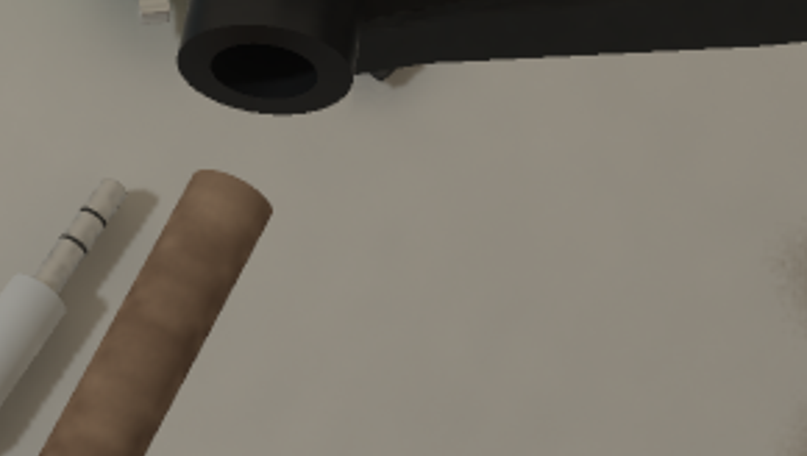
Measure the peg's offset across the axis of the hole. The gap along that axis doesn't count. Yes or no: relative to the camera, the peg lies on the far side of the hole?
Yes

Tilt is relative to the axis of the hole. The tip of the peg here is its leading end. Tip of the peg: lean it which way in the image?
Left

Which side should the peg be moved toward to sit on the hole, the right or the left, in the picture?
right
